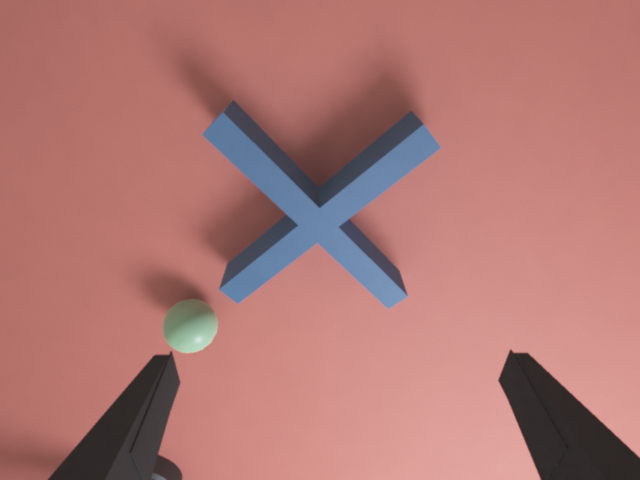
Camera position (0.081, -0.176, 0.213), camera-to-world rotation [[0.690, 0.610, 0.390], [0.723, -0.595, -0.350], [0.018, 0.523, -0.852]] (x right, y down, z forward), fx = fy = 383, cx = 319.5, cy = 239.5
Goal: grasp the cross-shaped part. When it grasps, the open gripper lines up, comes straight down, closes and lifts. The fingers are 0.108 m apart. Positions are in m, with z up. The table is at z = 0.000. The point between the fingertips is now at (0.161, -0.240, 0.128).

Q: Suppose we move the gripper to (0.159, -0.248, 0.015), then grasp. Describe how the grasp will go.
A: It's held firmly, and lifts cleanly.
